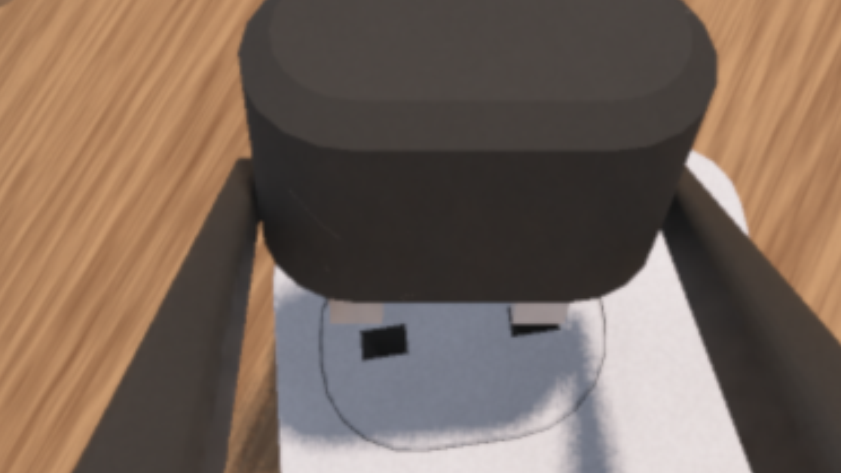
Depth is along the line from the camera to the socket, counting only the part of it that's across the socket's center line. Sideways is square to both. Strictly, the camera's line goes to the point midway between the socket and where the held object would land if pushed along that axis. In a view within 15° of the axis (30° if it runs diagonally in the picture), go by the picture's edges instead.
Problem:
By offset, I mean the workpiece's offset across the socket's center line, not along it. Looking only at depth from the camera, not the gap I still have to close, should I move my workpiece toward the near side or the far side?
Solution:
Toward the far side.
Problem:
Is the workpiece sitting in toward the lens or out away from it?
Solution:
in
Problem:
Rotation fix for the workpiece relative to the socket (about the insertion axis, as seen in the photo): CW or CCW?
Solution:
CCW
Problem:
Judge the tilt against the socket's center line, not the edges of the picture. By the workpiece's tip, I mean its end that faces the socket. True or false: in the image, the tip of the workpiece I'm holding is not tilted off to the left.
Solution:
False
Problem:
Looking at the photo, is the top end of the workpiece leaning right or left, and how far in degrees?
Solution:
Right, 17°
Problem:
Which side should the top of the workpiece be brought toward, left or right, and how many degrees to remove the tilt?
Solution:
Left, 17°
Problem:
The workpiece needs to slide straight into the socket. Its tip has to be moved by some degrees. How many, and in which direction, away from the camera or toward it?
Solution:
2 degrees, away from the camera.
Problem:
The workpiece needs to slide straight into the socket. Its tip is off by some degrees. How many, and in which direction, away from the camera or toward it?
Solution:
2 degrees, toward the camera.
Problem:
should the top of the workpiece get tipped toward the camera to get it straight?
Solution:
yes
